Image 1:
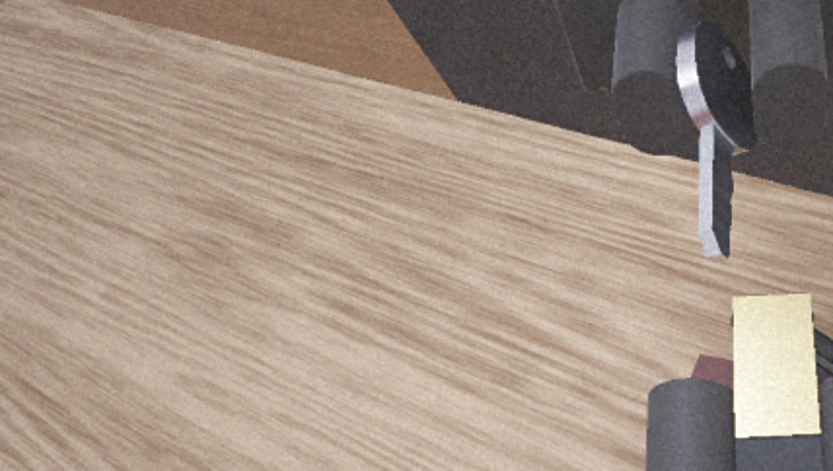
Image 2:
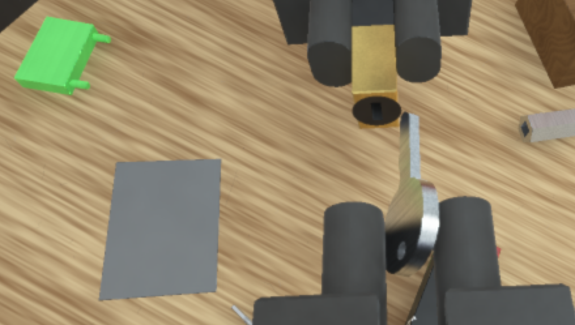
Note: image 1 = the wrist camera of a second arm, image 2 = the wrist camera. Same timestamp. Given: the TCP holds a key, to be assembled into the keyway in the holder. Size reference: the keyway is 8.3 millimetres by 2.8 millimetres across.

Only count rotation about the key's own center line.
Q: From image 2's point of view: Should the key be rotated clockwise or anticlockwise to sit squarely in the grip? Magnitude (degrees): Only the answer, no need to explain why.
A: anticlockwise, 27 degrees

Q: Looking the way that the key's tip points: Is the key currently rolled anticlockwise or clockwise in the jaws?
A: clockwise
